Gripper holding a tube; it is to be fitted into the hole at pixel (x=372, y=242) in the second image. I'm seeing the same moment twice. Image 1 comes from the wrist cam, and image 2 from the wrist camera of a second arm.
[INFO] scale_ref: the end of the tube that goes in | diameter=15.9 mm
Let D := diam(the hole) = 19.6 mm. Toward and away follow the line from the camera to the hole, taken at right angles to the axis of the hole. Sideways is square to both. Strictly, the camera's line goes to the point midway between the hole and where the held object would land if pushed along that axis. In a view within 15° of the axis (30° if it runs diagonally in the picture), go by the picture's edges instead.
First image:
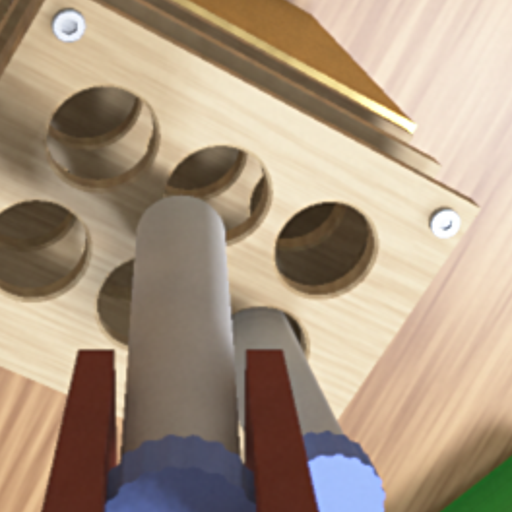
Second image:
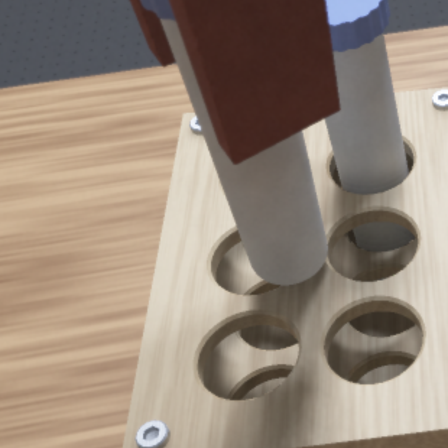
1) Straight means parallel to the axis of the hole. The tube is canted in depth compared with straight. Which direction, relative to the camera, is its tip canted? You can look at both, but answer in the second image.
Away from the camera
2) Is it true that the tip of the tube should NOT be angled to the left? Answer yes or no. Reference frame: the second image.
yes
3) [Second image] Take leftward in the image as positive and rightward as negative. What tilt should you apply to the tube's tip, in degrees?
-2.0°
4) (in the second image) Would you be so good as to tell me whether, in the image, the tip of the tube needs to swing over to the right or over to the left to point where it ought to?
It needs to swing 2.0° over to the right.
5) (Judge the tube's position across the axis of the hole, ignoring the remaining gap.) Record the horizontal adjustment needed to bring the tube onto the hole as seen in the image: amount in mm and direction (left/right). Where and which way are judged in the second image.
17.0 mm right
